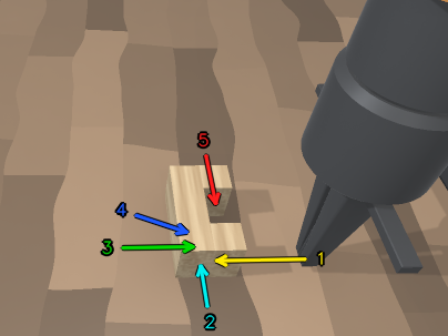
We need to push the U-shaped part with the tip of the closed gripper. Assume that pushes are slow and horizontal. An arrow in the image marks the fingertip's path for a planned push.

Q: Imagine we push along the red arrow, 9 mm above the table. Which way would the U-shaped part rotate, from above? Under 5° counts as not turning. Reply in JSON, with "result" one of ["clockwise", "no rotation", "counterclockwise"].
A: {"result": "clockwise"}
